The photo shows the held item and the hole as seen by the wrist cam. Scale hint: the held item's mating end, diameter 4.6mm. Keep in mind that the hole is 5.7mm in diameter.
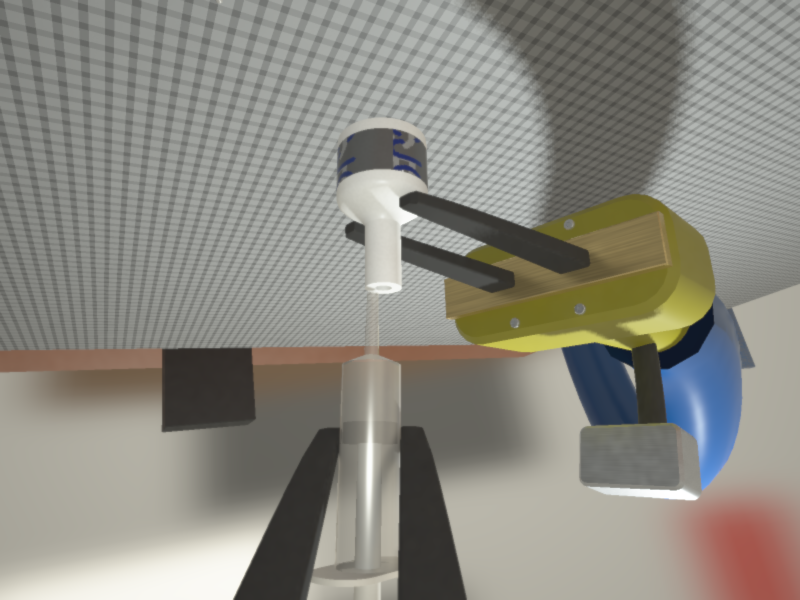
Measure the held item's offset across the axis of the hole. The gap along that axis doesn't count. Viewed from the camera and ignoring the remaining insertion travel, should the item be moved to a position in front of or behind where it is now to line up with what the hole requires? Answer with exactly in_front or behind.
in_front
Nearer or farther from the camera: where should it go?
nearer
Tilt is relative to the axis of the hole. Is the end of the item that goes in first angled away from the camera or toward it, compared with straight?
away
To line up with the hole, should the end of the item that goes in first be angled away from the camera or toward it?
toward
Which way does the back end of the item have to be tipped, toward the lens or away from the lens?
Away from the lens
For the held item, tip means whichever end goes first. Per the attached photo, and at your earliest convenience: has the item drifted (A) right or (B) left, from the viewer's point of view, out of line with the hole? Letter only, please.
B
